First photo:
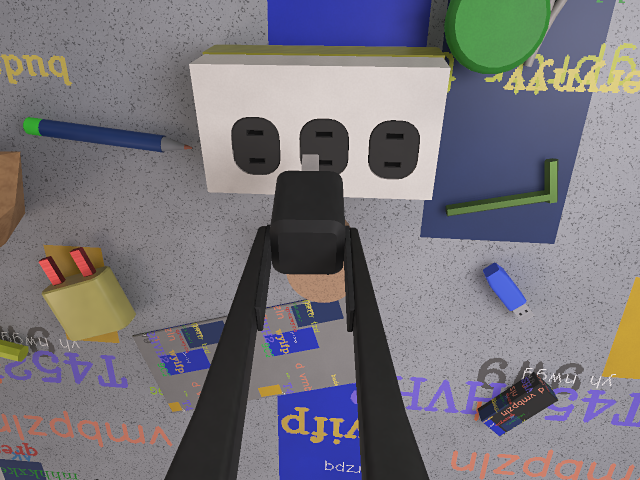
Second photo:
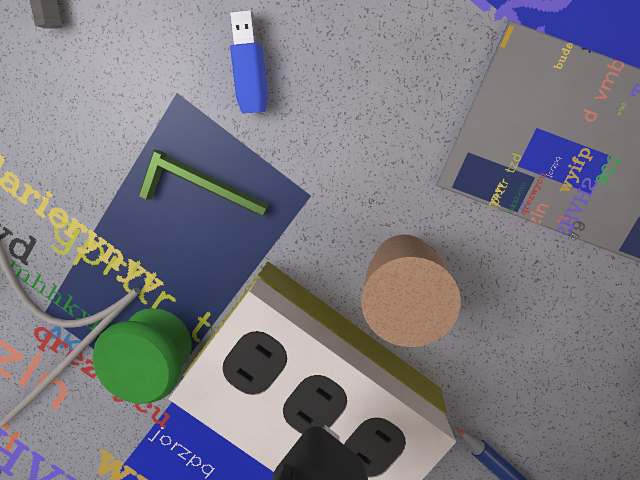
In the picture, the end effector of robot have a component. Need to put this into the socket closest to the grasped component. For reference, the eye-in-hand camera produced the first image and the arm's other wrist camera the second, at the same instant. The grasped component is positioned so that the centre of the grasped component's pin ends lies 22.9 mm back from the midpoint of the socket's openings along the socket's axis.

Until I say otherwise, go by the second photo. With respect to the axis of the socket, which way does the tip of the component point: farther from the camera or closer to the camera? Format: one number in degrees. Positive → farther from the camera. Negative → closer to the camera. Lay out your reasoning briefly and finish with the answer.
If it were straight, the component would be seen about 34° from end-on
It's seen about 24° from end-on
Its back end leans 34 - 24 = 10° closer to the camera, so its tip points farther from the camera
Final answer: 10
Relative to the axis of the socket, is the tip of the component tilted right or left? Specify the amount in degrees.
1° left
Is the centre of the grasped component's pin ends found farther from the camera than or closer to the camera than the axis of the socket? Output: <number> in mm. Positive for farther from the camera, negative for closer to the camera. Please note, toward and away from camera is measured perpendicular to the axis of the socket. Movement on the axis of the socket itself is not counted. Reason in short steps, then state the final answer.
The second photo: tip at (319, 445), socket at (314, 406)
The first photo: tip at (310, 170), socket at (324, 148)
Let g be the gap along the axis, d the offset away from the second photo's camera, and s the offset to the right in the second photo
s ≈ 2.9 mm
In the second photo it looks 12.9 mm out along the axis: 0.5 g + 0.87 d - 0.01 s = 12.9
In the first photo it looks 9.0 mm out along the axis: 0.36 g - 0.67 d + 0.65 s = 9.0
Solving: g = 22.9 mm, d = 1.7 mm
Final answer: 1.7
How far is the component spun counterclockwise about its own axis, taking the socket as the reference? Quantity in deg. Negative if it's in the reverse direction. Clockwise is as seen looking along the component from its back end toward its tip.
-1
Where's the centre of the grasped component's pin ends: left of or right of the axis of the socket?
right
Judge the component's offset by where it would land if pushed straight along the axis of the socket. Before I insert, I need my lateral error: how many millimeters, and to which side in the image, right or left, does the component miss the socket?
2.9 mm, right
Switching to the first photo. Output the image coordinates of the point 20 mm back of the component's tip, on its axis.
(309, 200)
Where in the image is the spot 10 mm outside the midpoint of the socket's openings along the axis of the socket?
(322, 157)
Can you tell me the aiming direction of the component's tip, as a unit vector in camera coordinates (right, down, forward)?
[0.01, -0.66, 0.75]
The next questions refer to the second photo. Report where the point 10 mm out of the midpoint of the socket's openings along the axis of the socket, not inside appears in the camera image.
(313, 420)
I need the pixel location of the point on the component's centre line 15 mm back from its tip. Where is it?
(319, 466)
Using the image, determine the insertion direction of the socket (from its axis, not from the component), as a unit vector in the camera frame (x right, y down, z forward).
[0.03, -0.17, 0.98]
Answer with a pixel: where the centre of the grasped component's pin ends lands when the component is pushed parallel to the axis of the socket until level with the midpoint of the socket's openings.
(321, 410)
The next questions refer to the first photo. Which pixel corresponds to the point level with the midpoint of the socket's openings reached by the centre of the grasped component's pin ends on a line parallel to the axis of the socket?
(316, 148)
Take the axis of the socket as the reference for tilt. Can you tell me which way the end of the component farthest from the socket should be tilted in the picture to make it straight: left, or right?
Left
